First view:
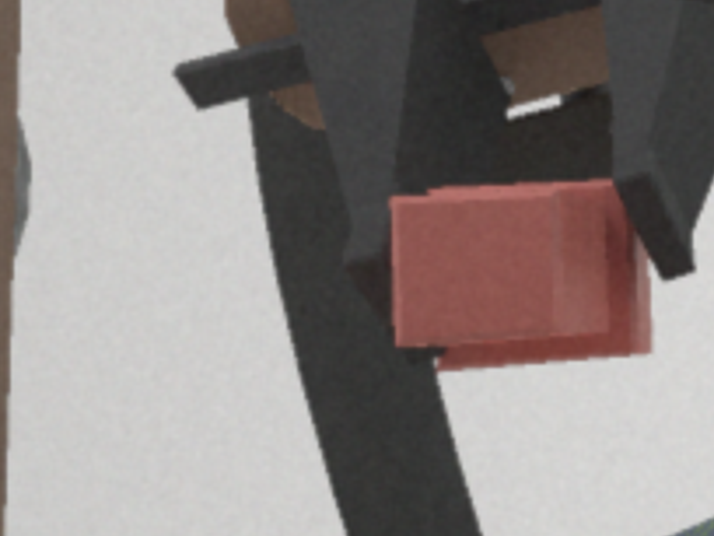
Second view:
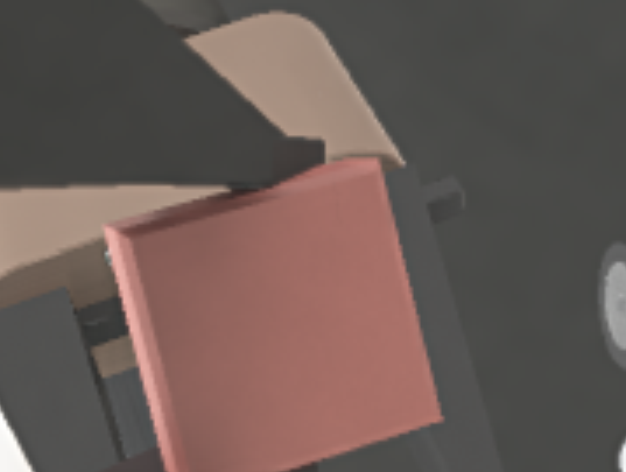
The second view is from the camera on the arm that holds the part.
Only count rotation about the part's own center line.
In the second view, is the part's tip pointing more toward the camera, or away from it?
away

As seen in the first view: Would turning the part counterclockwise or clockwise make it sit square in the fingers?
counterclockwise

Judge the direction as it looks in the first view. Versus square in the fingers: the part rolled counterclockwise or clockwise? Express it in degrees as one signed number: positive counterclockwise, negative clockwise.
-16

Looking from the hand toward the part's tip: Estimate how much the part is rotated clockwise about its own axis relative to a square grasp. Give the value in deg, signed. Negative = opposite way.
-16

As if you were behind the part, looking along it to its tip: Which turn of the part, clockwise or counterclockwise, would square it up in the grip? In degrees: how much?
16° clockwise
